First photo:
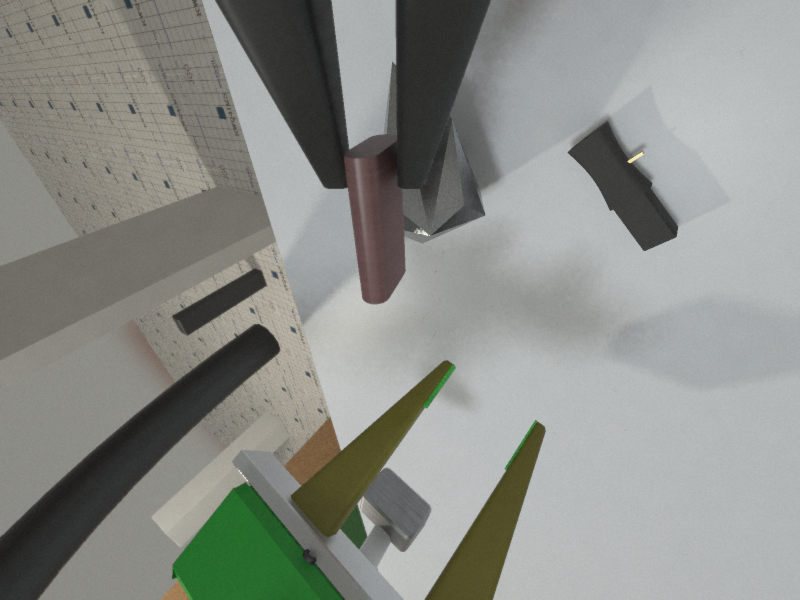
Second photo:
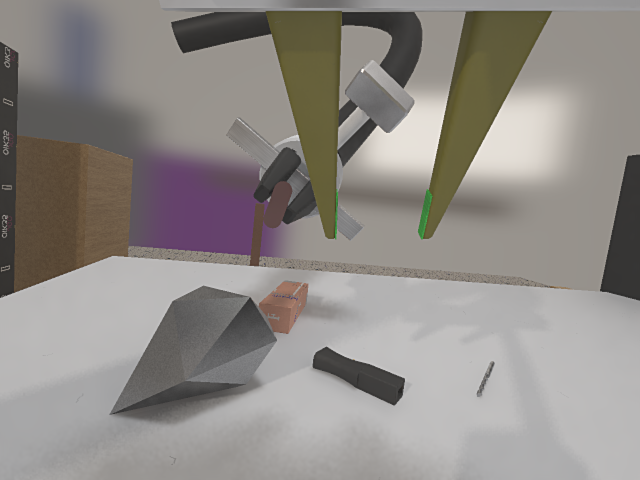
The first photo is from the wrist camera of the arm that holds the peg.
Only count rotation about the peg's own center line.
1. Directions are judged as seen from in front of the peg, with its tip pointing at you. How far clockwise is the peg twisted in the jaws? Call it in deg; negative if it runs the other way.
-19
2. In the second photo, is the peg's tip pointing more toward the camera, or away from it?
Toward
